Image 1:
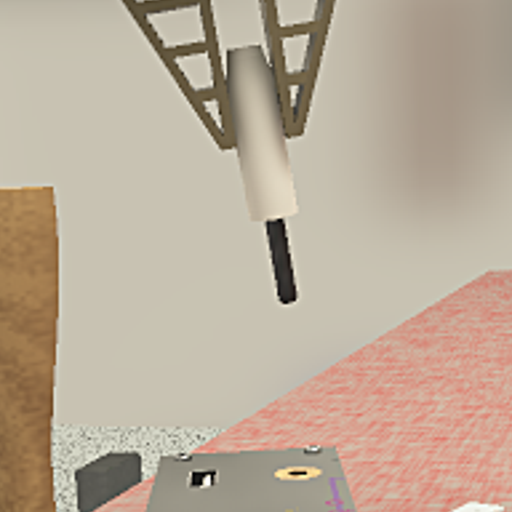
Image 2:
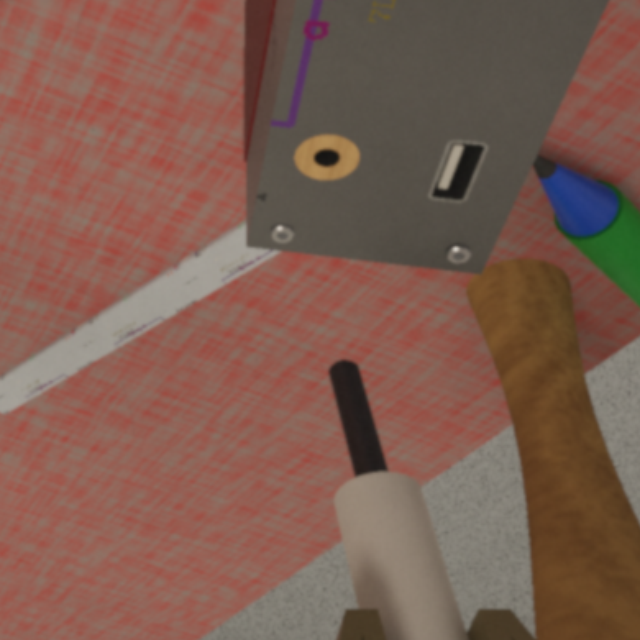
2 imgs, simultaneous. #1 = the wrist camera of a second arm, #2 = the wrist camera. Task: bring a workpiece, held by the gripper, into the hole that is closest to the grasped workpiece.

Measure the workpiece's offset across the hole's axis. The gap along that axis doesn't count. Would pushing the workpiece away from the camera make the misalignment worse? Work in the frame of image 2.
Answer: Yes

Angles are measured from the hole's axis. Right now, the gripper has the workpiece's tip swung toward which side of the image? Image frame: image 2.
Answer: Left

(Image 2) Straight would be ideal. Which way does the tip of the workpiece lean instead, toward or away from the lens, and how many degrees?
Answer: Away from the lens, 3°
